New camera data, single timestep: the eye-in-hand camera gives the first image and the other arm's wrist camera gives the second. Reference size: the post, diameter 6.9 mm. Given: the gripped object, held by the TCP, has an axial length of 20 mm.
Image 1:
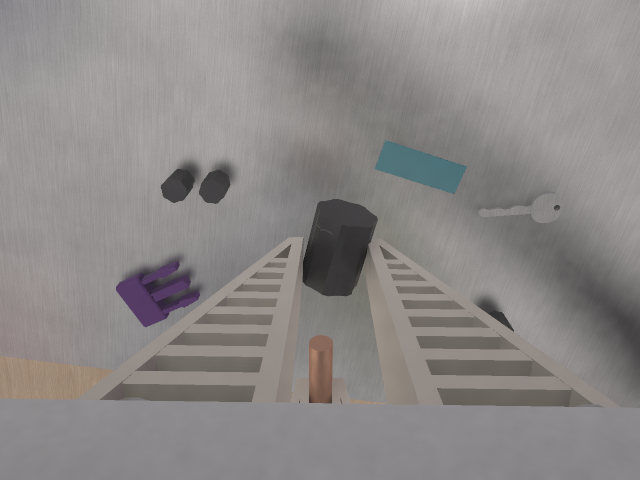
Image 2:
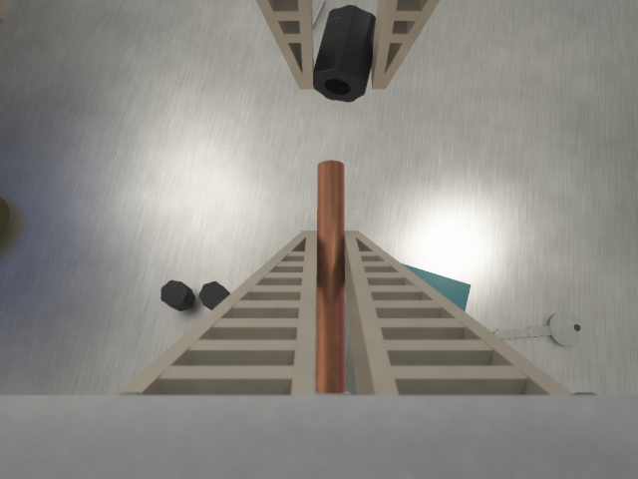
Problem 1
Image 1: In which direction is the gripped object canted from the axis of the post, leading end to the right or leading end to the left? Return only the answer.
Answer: Left
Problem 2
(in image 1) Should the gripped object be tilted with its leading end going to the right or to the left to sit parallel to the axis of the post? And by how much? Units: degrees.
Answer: 12.7° right
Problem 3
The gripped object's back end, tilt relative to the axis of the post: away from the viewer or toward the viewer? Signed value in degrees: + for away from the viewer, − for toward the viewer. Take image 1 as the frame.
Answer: 0.5
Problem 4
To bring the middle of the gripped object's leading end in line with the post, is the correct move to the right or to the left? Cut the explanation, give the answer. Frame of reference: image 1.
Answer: Left
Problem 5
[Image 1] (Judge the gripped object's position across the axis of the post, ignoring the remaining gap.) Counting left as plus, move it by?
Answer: 2 mm
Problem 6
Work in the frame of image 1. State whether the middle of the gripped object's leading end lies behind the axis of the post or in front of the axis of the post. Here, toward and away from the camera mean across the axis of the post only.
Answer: In front
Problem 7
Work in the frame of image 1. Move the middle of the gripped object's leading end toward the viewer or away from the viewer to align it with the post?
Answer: Away
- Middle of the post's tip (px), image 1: (321, 343)
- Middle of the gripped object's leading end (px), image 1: (328, 280)
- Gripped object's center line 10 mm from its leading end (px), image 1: (337, 247)
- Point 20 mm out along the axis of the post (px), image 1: (321, 284)
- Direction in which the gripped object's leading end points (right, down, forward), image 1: [-0.23, 0.86, 0.45]
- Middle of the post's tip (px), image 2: (330, 165)
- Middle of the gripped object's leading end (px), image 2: (337, 87)
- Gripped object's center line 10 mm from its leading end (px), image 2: (345, 55)
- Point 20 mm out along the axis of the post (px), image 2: (331, 96)
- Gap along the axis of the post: 22 mm
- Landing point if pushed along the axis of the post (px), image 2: (337, 163)
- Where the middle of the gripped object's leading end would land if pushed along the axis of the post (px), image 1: (327, 346)
